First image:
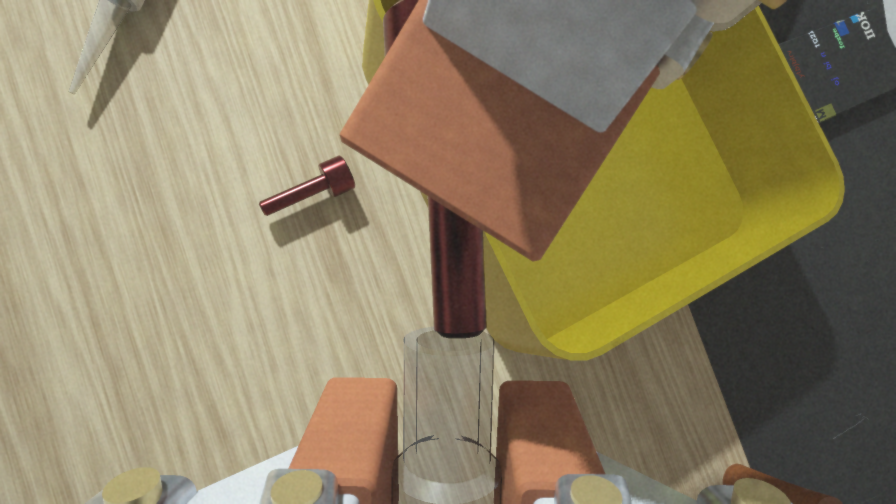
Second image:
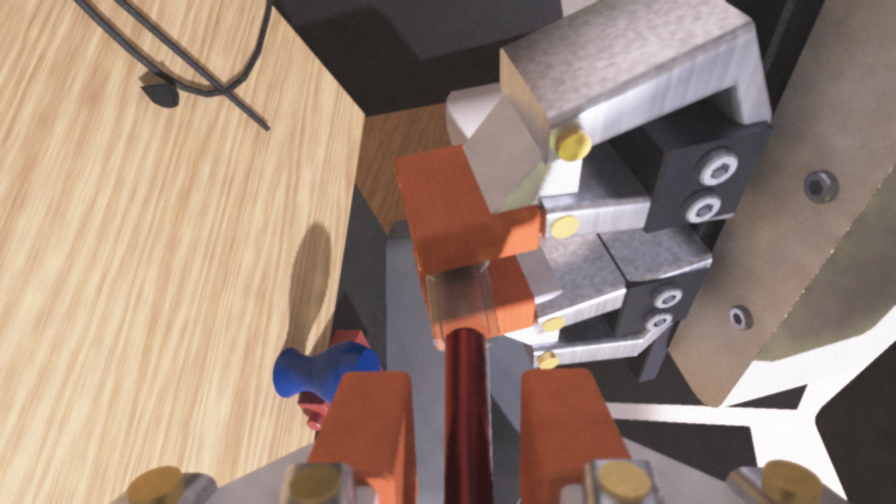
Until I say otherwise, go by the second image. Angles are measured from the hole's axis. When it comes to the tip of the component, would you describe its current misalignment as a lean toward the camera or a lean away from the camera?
Toward
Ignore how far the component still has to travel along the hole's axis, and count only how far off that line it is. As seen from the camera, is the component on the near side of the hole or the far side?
near
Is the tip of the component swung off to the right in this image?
Yes.
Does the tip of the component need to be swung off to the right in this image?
No.
